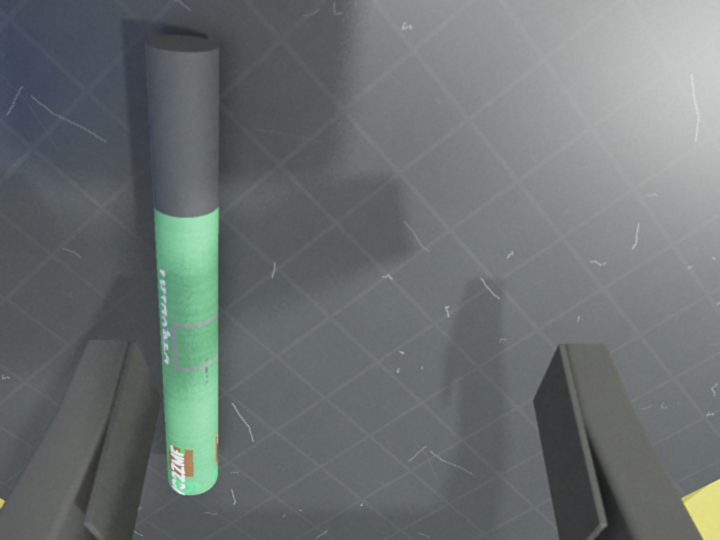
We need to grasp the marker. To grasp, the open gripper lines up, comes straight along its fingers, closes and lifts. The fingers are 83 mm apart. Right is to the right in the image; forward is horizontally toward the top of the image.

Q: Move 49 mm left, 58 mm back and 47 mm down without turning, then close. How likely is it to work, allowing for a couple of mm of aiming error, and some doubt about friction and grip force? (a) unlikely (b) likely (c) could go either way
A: b
